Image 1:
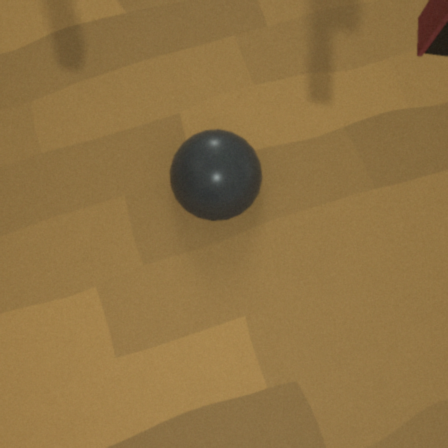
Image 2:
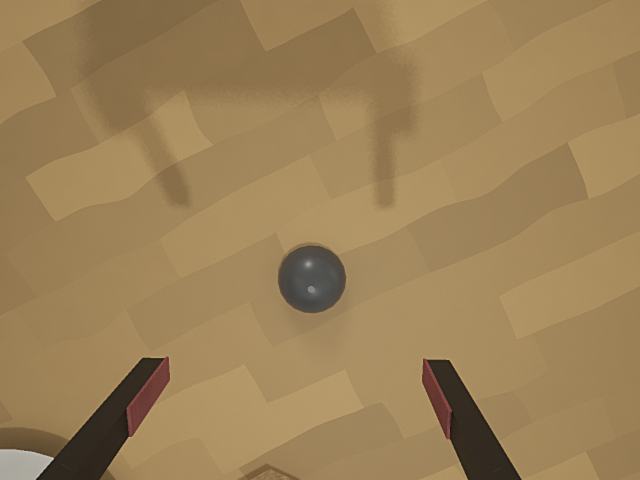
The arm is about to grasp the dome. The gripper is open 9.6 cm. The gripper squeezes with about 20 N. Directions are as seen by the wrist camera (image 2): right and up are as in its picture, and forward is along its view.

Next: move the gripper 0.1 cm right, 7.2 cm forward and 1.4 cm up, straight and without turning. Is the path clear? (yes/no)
yes

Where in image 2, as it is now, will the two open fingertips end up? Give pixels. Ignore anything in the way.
(215, 303) and (392, 304)

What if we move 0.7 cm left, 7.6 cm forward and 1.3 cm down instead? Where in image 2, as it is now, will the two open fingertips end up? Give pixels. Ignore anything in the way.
(203, 352) and (377, 353)

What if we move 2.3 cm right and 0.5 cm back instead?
(226, 372) and (487, 374)

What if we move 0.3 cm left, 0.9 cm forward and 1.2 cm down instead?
(169, 390) and (408, 392)

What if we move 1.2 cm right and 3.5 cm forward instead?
(220, 346) and (430, 347)
